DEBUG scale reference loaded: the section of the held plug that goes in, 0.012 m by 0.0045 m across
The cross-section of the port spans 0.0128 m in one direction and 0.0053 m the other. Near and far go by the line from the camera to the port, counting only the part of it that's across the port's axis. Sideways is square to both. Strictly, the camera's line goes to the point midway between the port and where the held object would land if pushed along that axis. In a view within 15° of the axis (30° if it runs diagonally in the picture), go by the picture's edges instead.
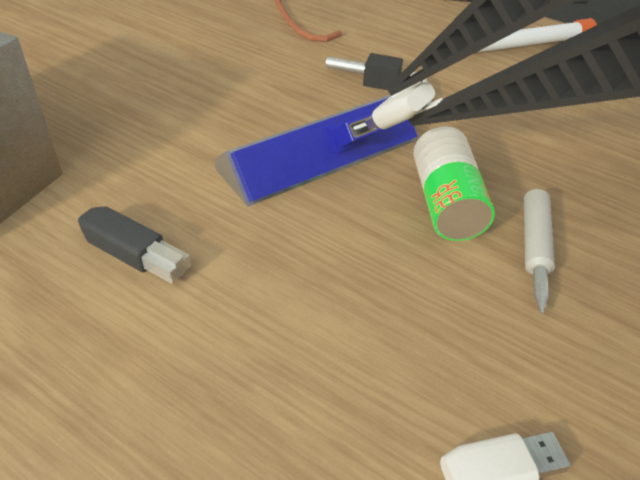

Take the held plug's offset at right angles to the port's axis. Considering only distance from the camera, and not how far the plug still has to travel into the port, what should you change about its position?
Move it farther from the camera
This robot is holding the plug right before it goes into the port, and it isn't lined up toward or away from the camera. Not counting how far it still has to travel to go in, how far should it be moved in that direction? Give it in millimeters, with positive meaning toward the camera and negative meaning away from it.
-6 mm
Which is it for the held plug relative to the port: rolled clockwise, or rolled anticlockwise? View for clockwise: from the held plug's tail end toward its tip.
anticlockwise
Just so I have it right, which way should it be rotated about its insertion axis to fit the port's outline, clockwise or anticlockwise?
Clockwise
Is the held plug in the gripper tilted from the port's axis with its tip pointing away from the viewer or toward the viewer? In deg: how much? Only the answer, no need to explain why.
away, 5.8 deg
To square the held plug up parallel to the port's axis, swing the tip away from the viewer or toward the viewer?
toward
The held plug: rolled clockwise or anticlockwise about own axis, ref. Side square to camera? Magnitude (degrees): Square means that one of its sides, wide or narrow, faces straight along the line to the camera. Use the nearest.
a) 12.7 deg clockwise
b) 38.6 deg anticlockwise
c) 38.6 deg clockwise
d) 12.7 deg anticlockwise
d
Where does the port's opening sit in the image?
[363, 126]
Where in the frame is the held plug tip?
[376, 117]
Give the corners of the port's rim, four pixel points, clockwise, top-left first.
[350, 125], [372, 117], [376, 128], [354, 136]
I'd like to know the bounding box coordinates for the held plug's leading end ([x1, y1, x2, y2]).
[363, 105, 389, 130]
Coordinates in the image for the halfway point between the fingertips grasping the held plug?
[402, 104]
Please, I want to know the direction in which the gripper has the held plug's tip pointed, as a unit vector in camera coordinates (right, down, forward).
[-0.34, 0.01, 0.94]
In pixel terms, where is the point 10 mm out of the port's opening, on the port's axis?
[374, 121]
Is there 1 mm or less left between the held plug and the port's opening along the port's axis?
no
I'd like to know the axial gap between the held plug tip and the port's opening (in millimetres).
22 mm
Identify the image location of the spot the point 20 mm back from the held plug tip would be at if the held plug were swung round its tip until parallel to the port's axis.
[401, 105]
